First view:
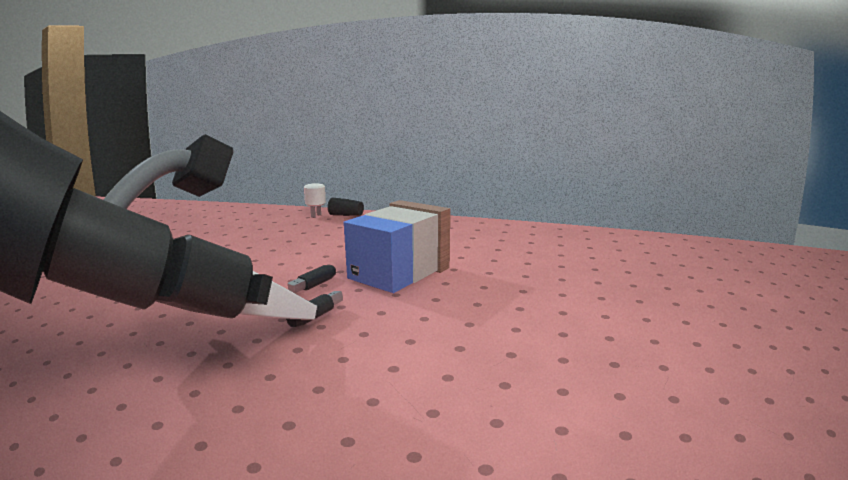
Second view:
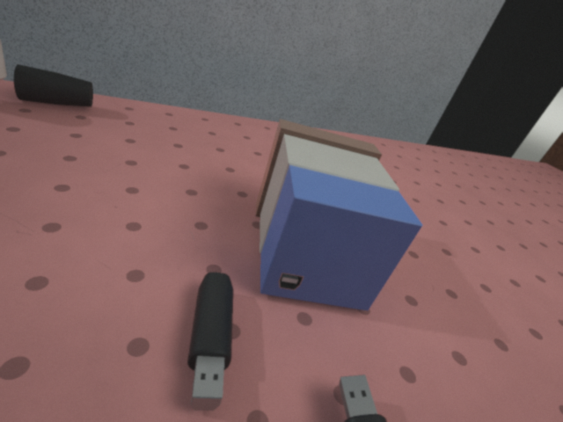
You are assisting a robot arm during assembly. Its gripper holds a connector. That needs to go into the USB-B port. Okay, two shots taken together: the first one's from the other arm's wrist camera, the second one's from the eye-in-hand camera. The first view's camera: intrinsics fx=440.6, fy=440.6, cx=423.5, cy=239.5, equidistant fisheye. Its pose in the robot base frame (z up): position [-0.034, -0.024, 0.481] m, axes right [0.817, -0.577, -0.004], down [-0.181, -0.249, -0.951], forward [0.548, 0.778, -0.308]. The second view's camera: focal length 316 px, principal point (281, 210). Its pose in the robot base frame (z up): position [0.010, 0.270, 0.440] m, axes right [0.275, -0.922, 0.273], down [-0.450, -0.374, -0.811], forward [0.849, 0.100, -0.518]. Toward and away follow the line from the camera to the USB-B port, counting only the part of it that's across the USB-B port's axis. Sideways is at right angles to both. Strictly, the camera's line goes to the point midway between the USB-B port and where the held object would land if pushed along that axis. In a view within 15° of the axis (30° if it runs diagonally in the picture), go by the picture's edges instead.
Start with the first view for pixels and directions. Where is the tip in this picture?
(339, 295)
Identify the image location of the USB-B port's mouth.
(354, 270)
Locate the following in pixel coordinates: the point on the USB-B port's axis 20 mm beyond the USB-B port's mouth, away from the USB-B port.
(336, 278)
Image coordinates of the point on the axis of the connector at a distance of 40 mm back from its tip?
(297, 317)
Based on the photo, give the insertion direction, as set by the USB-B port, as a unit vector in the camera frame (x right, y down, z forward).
[0.58, -0.25, 0.77]
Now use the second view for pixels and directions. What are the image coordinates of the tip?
(351, 381)
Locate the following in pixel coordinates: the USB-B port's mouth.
(290, 281)
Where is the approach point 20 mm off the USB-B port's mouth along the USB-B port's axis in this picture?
(293, 324)
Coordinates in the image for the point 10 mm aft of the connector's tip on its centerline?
(360, 415)
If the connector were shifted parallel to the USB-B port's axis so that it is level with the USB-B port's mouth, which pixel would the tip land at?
(331, 294)
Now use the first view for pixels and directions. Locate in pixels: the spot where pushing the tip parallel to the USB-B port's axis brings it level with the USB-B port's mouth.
(372, 279)
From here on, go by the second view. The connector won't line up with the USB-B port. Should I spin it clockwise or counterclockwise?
Spin it 16° clockwise.
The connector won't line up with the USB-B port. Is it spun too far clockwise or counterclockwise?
It's spun 16° too far counterclockwise.
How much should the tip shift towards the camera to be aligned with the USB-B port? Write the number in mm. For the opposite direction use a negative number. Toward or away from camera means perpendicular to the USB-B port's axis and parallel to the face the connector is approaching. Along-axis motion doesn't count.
11
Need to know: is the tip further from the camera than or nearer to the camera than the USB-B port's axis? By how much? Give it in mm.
Further, 11 mm
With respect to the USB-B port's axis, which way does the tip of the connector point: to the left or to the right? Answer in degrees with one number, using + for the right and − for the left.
-2
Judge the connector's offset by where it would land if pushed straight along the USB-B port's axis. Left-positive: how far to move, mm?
16 mm
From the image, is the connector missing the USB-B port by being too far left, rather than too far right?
No
